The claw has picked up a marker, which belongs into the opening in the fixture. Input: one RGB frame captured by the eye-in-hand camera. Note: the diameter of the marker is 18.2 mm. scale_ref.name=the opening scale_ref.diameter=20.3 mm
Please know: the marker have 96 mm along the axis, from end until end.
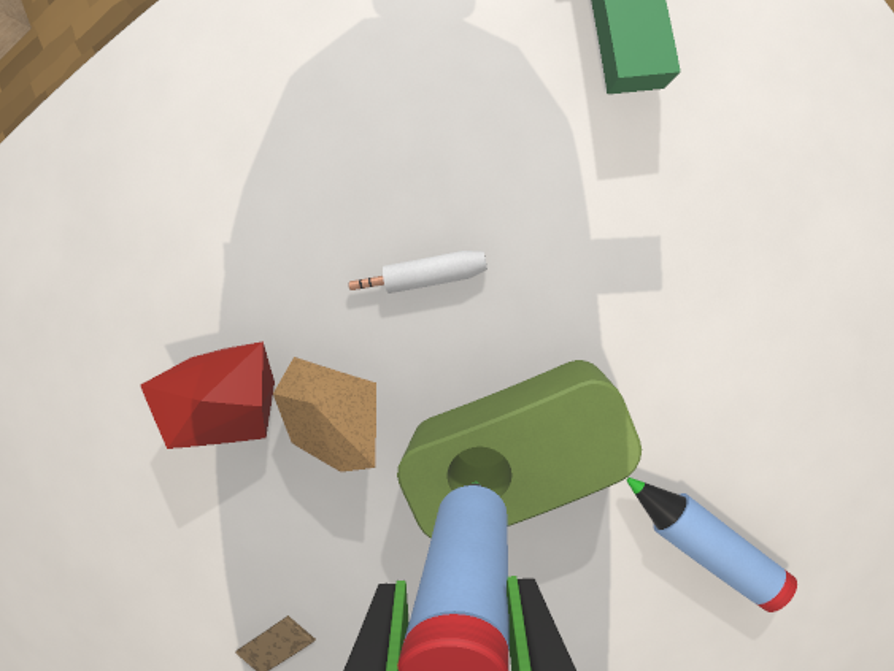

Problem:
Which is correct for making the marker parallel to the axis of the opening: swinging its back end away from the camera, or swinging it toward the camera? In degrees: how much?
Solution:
0°

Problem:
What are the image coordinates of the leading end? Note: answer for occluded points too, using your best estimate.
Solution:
(475, 484)

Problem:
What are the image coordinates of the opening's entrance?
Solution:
(479, 476)

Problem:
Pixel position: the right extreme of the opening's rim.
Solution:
(511, 477)

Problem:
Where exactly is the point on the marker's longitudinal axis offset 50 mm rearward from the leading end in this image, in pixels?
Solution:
(467, 560)

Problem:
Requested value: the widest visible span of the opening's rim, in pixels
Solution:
65 px

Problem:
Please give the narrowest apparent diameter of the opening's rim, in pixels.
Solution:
57 px

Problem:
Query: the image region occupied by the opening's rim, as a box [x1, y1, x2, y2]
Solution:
[447, 446, 511, 504]

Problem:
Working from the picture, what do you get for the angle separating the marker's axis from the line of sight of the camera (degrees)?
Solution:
22°

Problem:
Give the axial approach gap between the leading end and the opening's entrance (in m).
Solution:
0.008 m

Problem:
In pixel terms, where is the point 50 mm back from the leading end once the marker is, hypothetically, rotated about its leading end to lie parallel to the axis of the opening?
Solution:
(467, 560)

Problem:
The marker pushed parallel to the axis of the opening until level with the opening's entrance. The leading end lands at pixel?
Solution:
(476, 475)

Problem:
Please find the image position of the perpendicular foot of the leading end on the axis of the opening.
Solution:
(478, 485)
